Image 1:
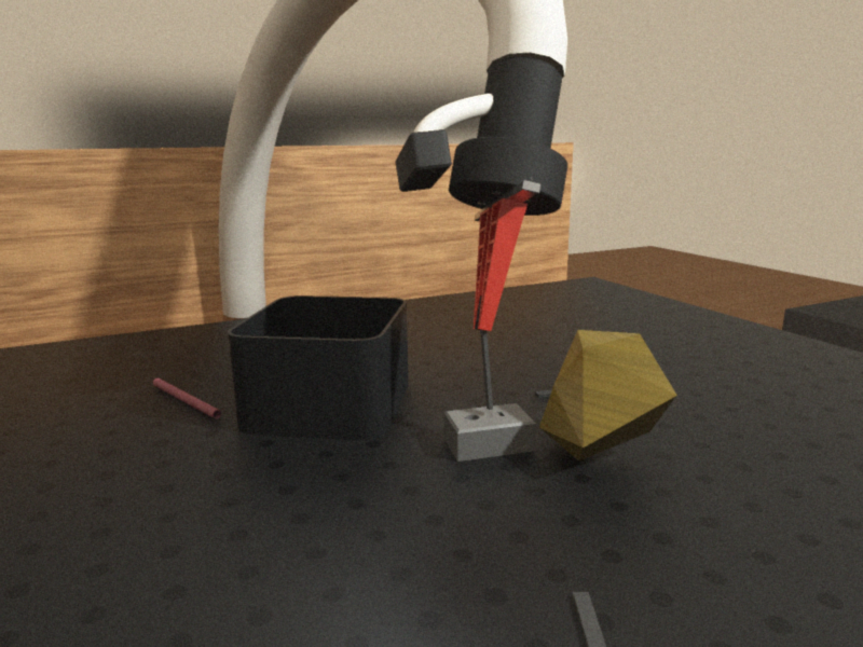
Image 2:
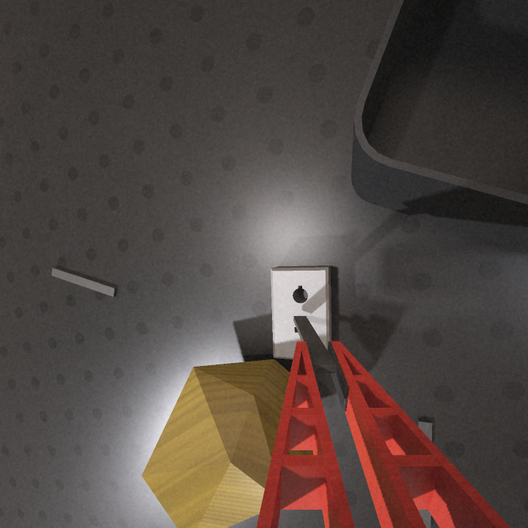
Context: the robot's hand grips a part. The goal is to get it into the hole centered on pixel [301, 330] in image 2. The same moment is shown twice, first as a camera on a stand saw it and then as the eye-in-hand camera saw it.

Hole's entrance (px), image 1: (500, 414)
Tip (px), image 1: (489, 408)
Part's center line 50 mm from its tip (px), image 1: (483, 337)
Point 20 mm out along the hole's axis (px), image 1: (501, 387)
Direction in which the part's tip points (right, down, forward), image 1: [0.08, 1.00, 0.01]
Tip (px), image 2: (299, 318)
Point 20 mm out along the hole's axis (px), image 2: (294, 340)
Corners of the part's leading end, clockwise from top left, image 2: (293, 316), (306, 316), (306, 320), (293, 320)
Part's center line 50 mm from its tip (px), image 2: (314, 348)
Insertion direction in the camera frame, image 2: [0.28, -0.09, 0.96]
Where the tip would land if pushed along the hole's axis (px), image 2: (301, 316)
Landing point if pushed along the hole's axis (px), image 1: (489, 415)
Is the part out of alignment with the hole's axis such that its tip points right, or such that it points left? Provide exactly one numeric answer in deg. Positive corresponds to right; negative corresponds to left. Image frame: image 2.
-16.4
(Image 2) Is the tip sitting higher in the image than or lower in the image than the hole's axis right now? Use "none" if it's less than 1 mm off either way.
Higher
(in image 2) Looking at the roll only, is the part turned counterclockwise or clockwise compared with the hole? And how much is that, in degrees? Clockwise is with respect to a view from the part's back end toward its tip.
Clockwise, 1.8 degrees
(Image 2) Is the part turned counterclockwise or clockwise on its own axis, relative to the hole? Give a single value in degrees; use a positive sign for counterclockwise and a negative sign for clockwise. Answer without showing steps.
-1.8
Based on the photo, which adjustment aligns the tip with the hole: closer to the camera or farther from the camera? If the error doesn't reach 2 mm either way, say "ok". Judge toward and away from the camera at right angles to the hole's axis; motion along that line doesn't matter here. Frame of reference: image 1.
Farther
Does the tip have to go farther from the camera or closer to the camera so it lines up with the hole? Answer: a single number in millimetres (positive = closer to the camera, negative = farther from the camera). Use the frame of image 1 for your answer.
-3
